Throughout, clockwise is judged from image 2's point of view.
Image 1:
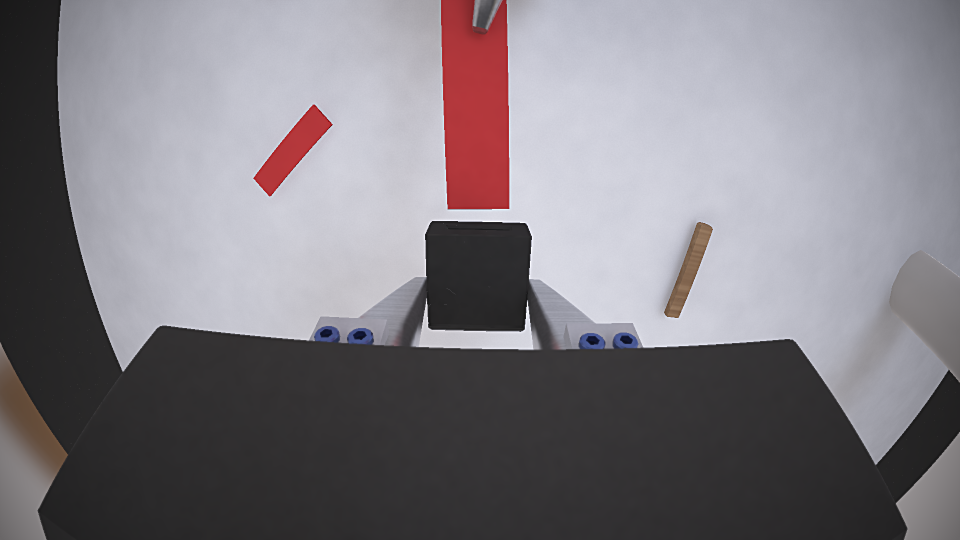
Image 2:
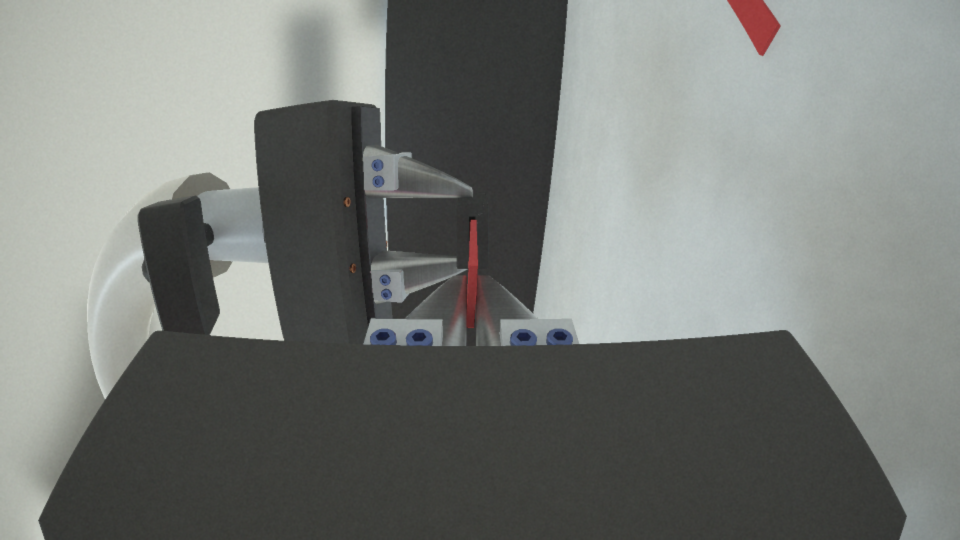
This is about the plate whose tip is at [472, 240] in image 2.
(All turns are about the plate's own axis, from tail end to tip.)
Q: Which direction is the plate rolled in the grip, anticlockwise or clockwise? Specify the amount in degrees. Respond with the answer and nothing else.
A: Clockwise, 3 degrees
